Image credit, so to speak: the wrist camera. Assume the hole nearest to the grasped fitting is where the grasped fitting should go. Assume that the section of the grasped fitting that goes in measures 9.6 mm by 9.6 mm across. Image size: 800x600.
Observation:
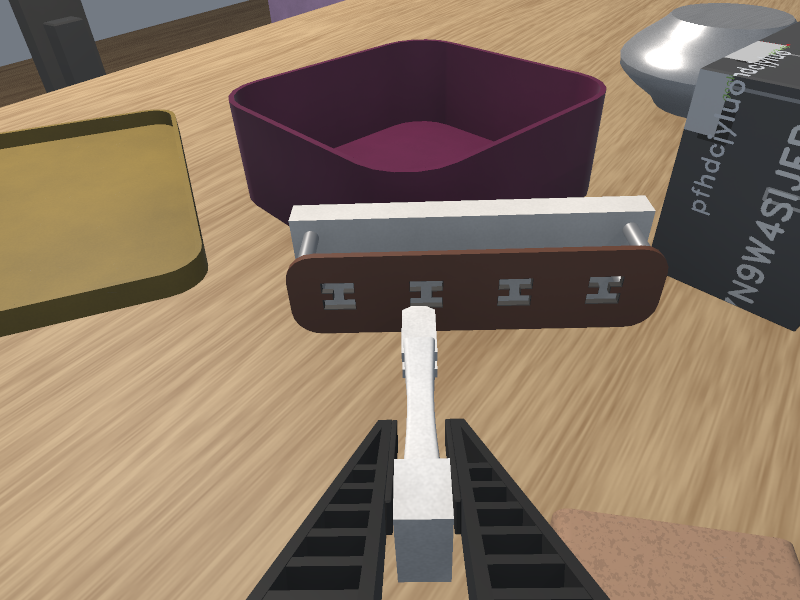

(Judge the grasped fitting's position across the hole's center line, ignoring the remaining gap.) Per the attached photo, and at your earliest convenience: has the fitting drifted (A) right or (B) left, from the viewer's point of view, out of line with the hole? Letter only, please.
B
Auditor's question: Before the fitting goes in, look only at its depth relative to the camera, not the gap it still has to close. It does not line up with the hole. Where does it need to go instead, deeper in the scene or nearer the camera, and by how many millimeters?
Nearer the camera, 3.3 mm
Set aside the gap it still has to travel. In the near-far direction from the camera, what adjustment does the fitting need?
Move it nearer the camera.
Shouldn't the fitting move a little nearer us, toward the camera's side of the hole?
Yes
